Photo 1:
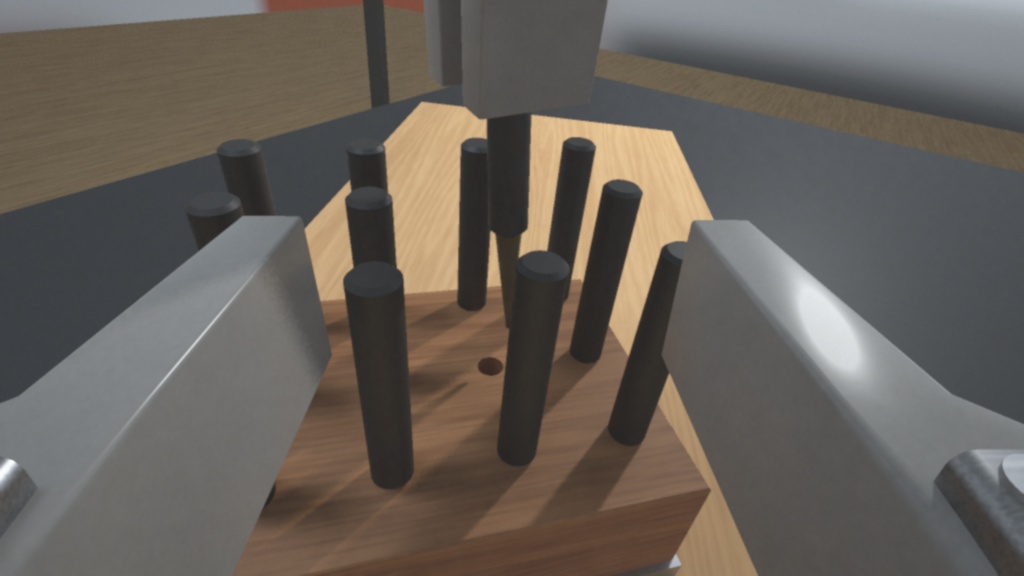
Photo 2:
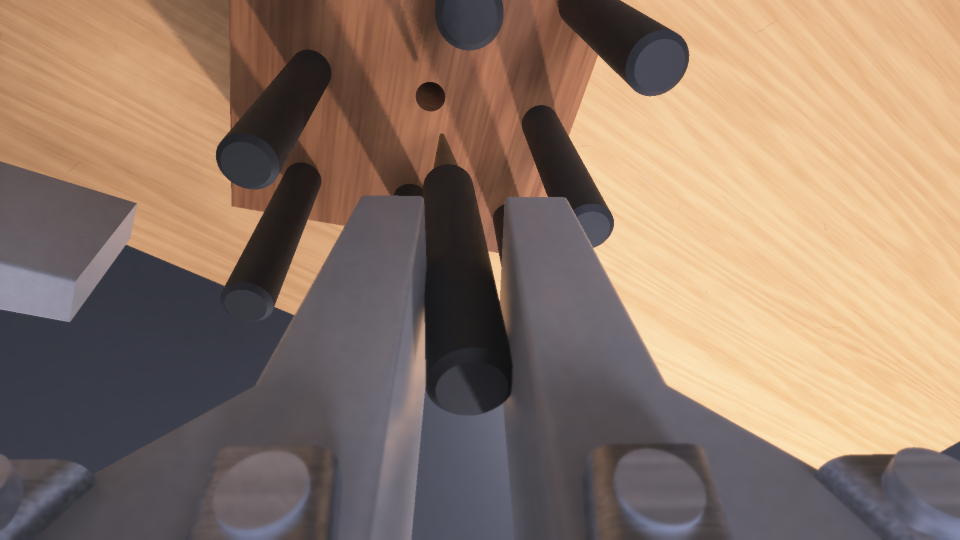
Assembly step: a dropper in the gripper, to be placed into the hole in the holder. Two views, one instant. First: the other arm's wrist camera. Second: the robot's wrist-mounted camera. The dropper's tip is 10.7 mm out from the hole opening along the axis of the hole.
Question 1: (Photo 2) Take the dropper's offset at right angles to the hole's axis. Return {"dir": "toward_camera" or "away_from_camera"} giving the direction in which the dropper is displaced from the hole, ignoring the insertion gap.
{"dir": "away_from_camera"}
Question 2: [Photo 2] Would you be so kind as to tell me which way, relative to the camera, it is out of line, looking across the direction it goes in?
Away from the camera
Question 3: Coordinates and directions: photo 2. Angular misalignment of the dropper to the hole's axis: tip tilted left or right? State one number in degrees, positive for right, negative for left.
-1
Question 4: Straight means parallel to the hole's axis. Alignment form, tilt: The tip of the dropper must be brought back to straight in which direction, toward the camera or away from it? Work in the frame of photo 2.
The tip must be brought back 4° toward the camera.
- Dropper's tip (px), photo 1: (508, 326)
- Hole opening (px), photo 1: (490, 366)
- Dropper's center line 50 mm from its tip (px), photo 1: (508, 155)
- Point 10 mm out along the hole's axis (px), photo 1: (492, 340)
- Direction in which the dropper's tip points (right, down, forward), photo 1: [-0.01, 0.80, 0.60]
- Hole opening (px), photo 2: (430, 96)
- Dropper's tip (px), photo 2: (442, 136)
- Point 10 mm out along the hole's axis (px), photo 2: (430, 110)
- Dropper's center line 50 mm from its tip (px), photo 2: (453, 231)
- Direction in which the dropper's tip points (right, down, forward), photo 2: [-0.10, -0.52, 0.85]
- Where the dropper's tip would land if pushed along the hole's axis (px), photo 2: (441, 120)
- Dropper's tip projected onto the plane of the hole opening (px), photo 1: (505, 354)
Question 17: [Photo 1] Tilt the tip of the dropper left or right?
Left
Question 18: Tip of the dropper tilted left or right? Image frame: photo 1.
Right
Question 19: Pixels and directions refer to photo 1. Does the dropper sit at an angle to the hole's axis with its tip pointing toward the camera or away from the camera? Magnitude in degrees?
Away, 1°
